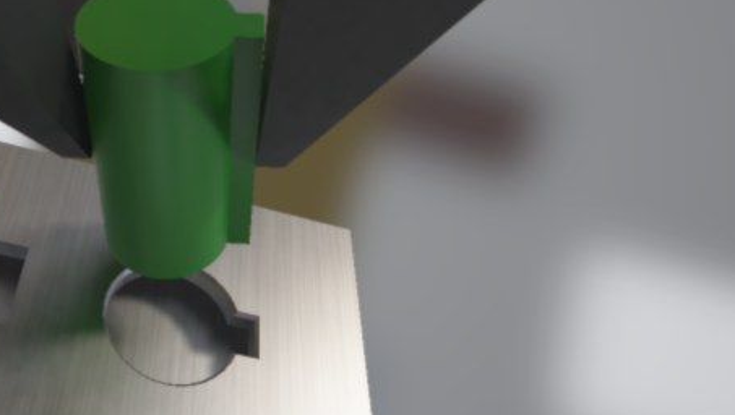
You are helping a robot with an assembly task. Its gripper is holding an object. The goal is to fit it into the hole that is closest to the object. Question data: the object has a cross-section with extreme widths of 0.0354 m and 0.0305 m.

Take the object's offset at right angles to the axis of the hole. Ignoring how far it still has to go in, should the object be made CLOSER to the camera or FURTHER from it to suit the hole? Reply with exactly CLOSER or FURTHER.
CLOSER

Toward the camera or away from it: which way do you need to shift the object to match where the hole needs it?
Toward

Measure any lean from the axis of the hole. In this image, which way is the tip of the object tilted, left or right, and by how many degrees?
Right, 17 degrees

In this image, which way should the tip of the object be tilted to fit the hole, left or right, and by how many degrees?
Left, 17 degrees

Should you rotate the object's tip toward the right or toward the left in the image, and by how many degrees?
Toward the left, 17°

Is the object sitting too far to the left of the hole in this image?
Yes
